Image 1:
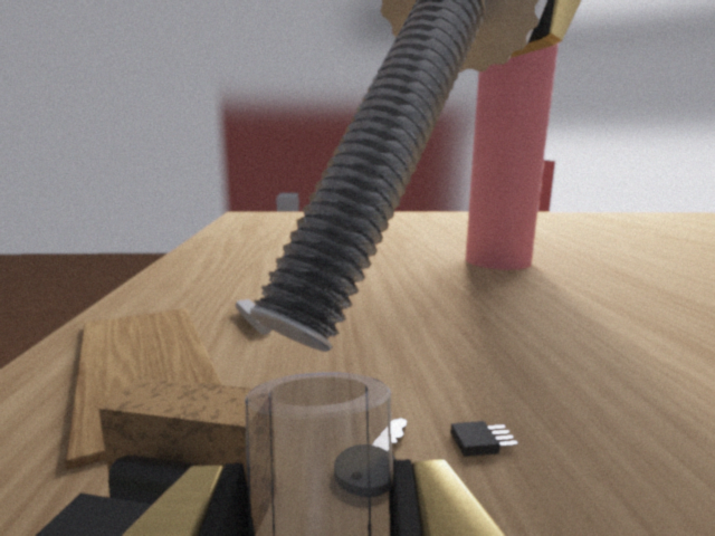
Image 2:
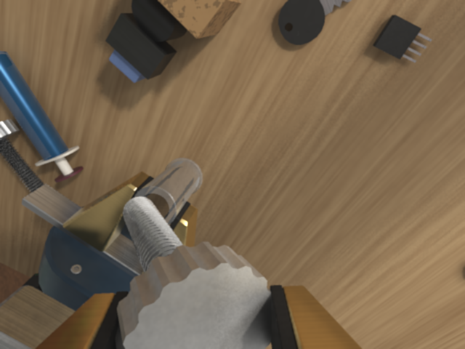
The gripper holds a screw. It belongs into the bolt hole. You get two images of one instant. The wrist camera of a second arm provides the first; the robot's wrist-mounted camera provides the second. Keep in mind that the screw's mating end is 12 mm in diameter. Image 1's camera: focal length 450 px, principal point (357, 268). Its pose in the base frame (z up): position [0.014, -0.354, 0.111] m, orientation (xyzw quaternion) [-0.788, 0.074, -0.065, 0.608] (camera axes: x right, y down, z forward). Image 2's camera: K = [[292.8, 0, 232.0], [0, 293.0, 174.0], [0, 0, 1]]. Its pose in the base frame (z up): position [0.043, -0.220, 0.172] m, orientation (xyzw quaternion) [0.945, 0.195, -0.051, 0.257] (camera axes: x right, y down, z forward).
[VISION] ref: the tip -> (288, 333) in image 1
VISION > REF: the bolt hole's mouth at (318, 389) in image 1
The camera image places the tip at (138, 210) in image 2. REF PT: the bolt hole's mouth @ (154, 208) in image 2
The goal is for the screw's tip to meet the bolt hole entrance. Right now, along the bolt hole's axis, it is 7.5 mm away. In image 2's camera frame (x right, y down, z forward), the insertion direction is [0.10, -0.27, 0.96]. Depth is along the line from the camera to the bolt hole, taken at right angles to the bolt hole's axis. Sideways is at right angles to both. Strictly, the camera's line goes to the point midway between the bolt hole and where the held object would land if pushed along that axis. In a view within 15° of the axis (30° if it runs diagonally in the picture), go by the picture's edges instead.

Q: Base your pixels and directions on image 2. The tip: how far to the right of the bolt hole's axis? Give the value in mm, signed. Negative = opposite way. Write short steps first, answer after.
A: Tip at (138, 210), bolt hole at (154, 208)
Gap along the axis ≈ 7.5 mm
Pushed straight in, it lands at (146, 203)
Its miss has a component of 8.6 px left
Scale that way ≈ 2.48 px/mm
Offset = 8.6 / 2.48 = 3.5 mm
=> -3.5

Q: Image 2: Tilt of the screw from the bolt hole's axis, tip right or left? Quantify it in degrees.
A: left, 21°

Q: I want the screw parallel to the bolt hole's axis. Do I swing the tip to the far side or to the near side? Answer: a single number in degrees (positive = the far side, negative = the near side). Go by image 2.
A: -26
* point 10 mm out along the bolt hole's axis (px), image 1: (316, 312)
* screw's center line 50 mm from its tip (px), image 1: (428, 54)
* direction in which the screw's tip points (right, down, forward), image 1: [-0.41, 0.86, -0.31]
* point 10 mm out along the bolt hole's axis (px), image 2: (144, 218)
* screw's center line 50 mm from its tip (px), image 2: (174, 278)
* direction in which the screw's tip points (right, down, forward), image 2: [-0.45, -0.21, 0.87]
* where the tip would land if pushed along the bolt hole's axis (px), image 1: (290, 391)
